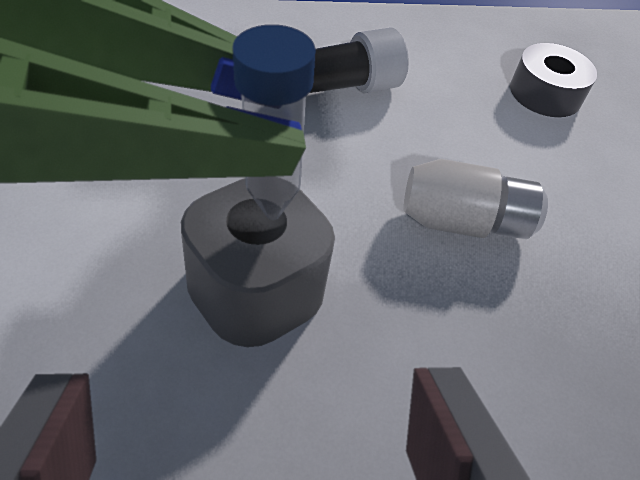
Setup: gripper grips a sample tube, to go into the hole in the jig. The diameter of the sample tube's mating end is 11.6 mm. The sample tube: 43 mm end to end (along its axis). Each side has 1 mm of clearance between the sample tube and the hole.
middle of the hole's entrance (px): (256, 220)
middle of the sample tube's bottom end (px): (273, 215)
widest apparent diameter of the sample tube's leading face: 13 px
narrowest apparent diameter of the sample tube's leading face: 10 px
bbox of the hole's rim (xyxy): [226, 198, 287, 244]
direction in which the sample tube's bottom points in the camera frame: [-0.06, 0.62, 0.78]
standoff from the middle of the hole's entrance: 1.6 mm
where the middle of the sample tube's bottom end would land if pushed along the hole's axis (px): (272, 219)
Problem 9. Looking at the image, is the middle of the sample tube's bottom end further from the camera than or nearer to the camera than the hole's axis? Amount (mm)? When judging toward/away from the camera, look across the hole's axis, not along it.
0.6 mm further
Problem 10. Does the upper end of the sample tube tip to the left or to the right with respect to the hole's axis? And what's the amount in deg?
2.4° left
